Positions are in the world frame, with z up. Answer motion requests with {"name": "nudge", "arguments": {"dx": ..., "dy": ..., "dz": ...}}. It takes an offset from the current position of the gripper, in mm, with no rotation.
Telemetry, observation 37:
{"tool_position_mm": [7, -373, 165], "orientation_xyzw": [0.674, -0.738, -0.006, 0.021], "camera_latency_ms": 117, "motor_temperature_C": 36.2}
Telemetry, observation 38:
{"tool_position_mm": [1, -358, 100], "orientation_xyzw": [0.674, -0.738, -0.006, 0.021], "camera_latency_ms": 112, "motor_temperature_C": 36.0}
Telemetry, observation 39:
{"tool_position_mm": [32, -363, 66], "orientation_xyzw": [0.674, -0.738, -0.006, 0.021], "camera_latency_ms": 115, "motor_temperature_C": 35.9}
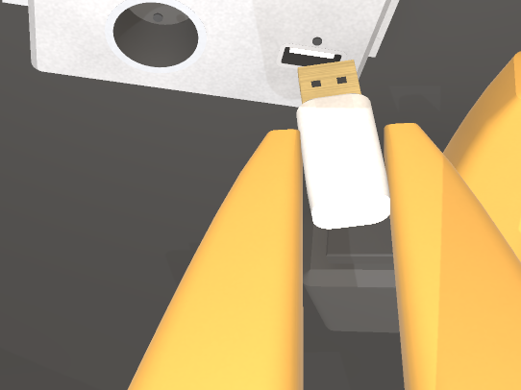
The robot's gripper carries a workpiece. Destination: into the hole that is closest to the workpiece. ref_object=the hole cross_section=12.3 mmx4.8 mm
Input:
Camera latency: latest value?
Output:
115 ms
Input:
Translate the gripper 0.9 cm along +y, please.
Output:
{"name": "nudge", "arguments": {"dx": 0, "dy": 9, "dz": 0}}
